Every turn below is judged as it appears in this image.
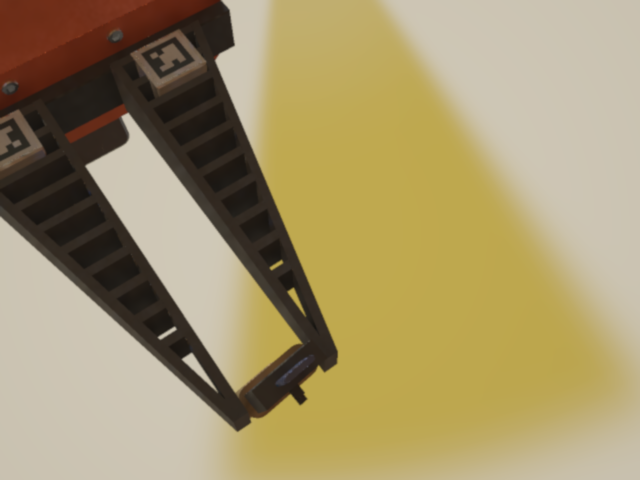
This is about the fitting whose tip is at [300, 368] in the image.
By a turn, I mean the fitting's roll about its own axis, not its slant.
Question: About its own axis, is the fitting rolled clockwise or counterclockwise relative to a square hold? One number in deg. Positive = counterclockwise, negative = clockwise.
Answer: 6.7
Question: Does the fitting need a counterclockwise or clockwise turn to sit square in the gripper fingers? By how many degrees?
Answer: 6.7° clockwise
